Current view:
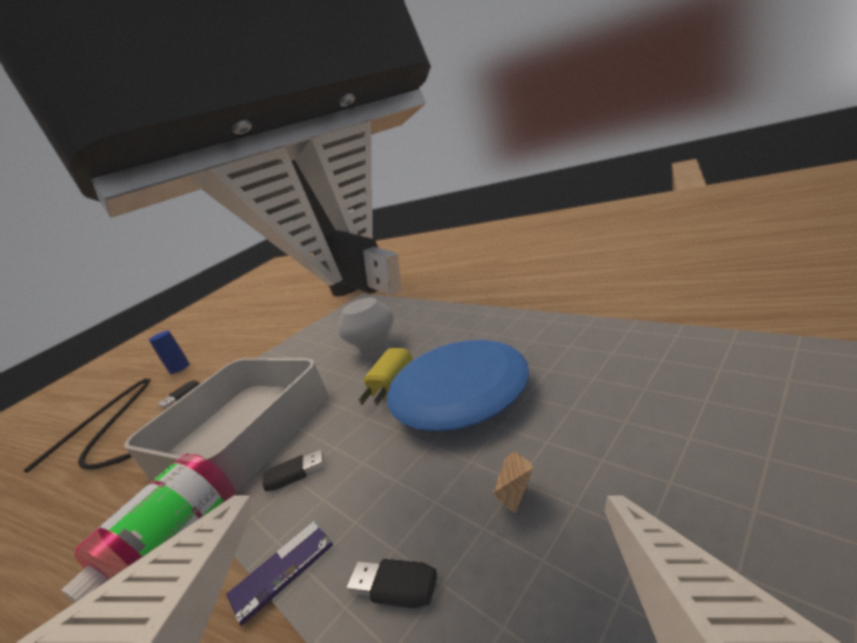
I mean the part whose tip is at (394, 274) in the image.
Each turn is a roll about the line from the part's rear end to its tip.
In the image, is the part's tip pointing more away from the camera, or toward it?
toward
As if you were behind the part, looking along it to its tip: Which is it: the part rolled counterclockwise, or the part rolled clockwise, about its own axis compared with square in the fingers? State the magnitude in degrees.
counterclockwise, 10 degrees
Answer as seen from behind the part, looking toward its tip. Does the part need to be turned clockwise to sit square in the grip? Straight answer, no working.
yes
